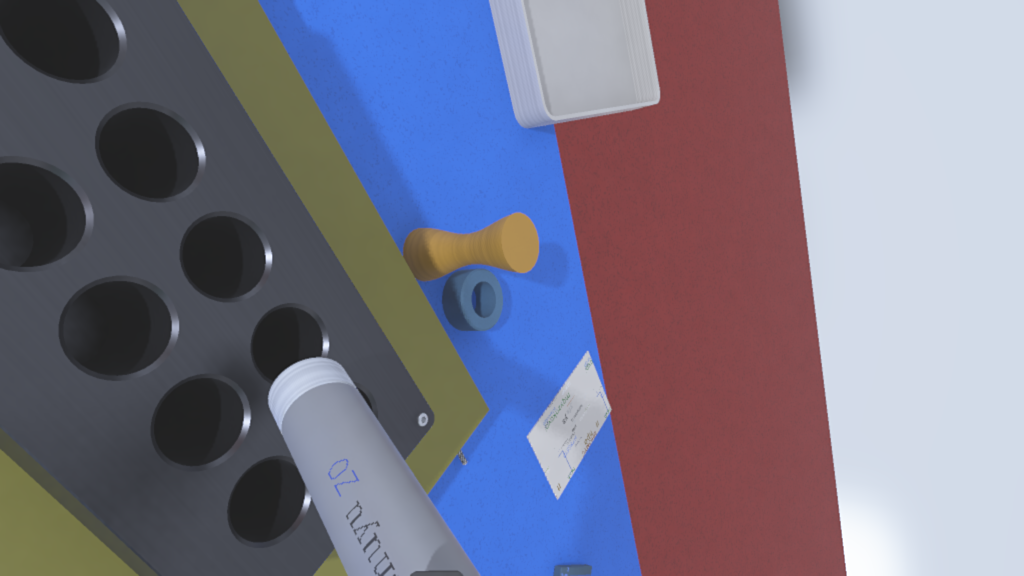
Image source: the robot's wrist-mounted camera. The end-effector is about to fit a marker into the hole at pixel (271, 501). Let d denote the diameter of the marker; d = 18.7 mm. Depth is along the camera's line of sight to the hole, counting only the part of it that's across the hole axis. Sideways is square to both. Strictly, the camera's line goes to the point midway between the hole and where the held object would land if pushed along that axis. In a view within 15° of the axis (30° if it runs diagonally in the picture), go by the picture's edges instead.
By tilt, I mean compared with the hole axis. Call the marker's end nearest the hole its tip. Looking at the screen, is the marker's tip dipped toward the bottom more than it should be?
No
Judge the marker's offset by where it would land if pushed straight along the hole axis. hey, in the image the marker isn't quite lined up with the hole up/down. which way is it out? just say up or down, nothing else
up
